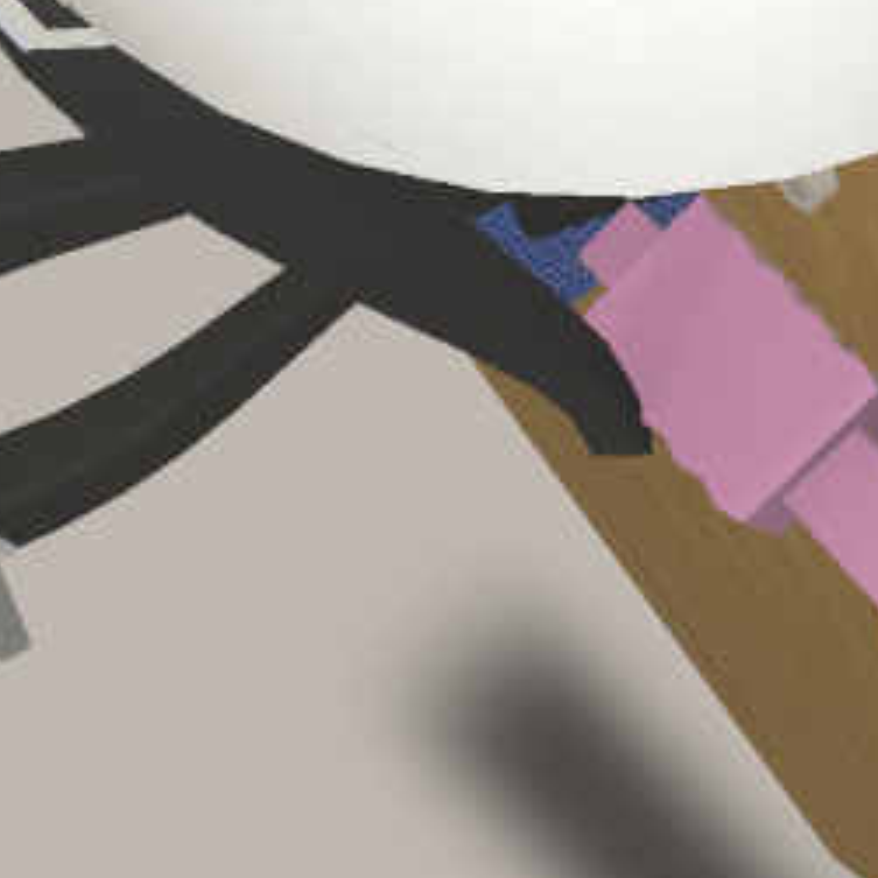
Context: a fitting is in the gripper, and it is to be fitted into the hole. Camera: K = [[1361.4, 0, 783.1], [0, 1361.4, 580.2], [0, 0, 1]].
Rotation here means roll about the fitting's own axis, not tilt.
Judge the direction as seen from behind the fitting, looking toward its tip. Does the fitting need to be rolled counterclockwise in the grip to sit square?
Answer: No
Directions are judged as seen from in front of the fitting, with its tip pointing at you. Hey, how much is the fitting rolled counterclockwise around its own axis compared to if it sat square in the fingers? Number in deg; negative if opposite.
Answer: -18
